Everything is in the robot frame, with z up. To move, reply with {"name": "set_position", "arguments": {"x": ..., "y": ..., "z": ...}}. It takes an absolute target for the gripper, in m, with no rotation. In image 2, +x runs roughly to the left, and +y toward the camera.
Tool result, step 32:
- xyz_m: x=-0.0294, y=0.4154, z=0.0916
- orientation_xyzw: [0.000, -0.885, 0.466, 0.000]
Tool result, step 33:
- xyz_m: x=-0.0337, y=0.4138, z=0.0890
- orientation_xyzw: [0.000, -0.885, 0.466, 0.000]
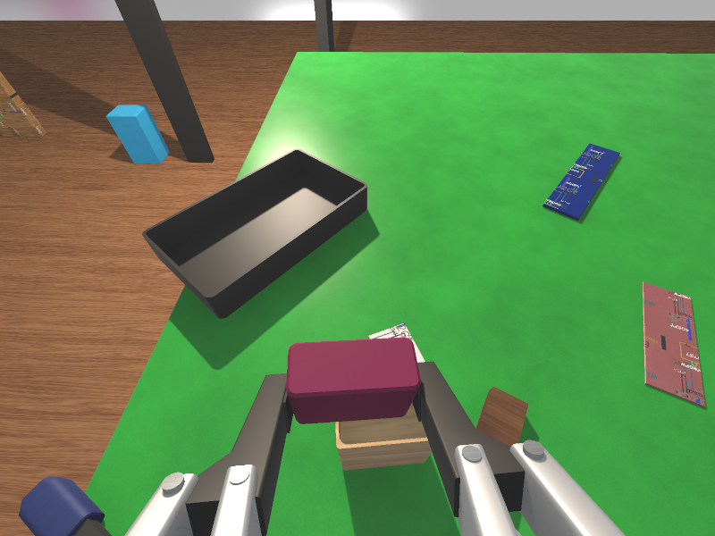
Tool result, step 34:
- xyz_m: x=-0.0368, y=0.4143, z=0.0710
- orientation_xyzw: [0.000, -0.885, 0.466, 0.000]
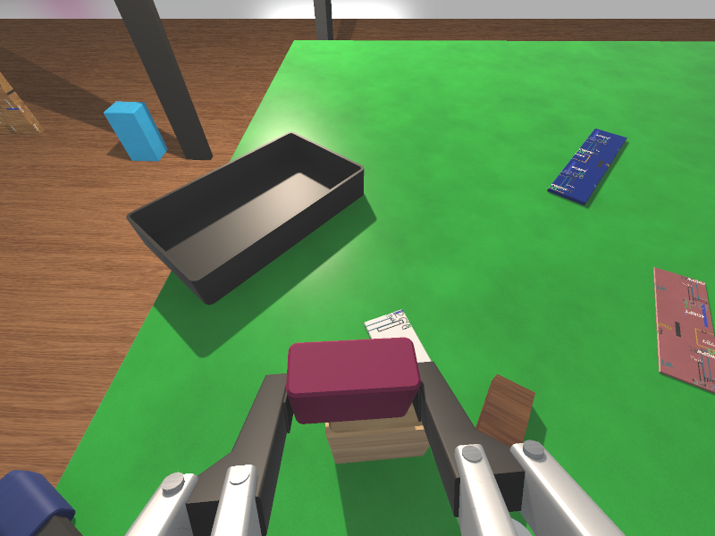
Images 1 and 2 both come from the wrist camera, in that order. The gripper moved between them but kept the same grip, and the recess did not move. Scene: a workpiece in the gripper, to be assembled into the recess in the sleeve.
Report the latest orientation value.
[0.000, -0.885, 0.466, 0.000]
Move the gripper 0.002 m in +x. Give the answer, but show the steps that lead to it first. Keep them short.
Now at x=-0.0368, y=0.4143, z=0.0710
Move by x=0.0020, y=0.0000, z=0.0000
x: -0.0368 + 0.0020 = -0.0348
y: 0.4143 + 0.0000 = 0.4143
z: 0.0710 + 0.0000 = 0.0710
Final answer: {"name": "set_position", "arguments": {"x": -0.0348, "y": 0.4143, "z": 0.0710}}
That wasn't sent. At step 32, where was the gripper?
x=-0.0294, y=0.4154, z=0.0916
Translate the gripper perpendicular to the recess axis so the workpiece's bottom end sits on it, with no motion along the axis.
{"name": "set_position", "arguments": {"x": -0.0492, "y": 0.4148, "z": 0.0710}}
